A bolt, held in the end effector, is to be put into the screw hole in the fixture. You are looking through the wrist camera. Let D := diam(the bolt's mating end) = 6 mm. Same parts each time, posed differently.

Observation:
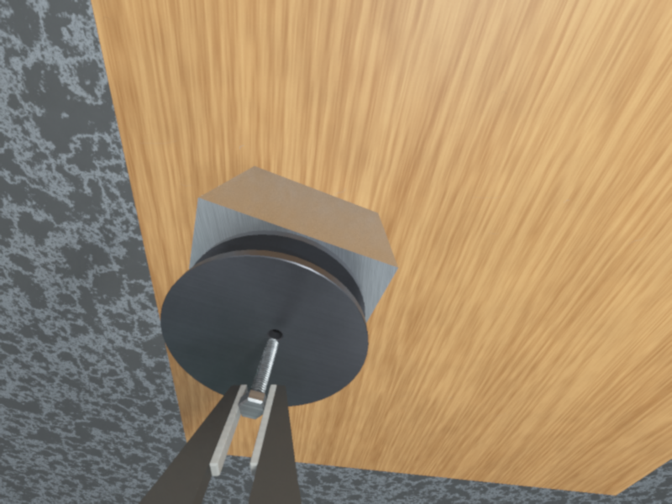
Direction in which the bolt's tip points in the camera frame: [-0.02, -0.33, 0.94]
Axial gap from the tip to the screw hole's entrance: 6.9 mm

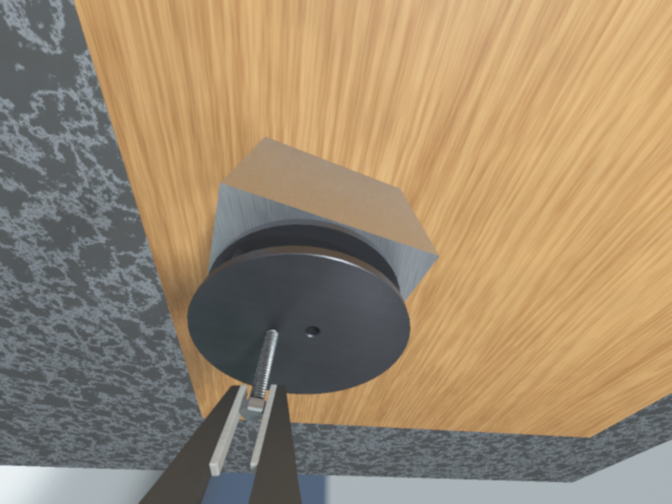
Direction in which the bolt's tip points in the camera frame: [0.00, -0.56, 0.83]
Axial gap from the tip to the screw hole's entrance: 1.5 mm

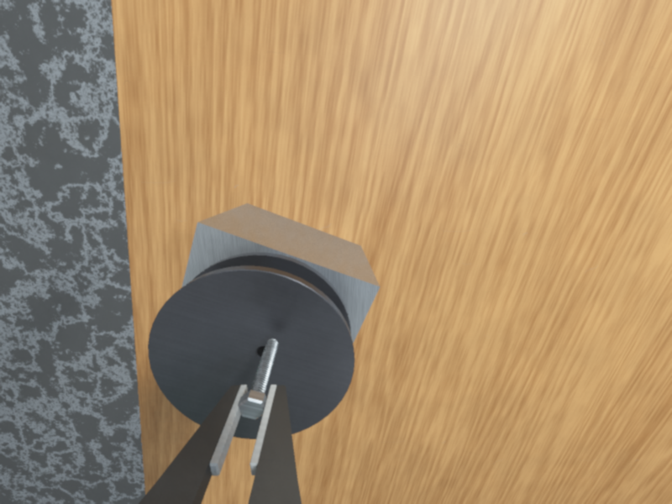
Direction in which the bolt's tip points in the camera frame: [-0.02, -0.33, 0.94]
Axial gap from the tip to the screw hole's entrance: 7.0 mm

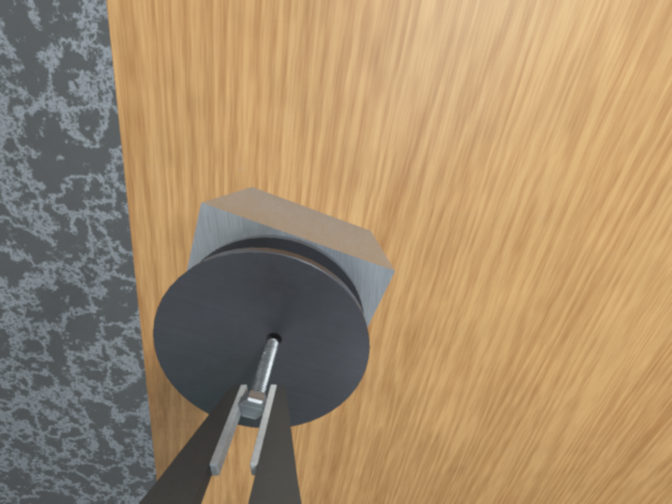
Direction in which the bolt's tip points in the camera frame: [-0.02, -0.33, 0.94]
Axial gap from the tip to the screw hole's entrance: 2.7 mm

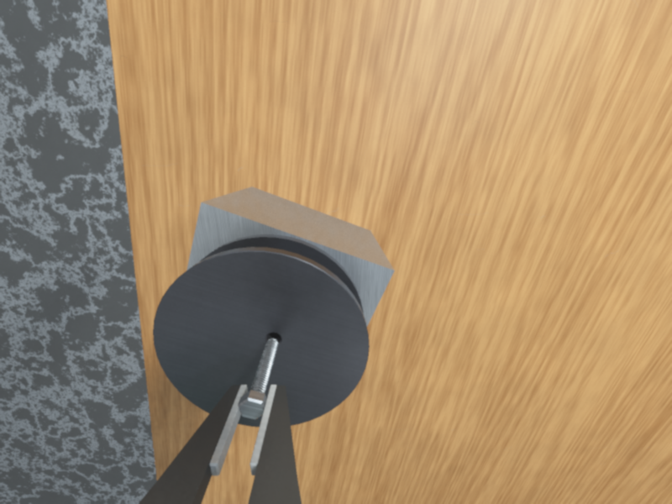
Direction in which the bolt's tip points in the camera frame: [-0.02, -0.33, 0.94]
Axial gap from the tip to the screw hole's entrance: 3.2 mm
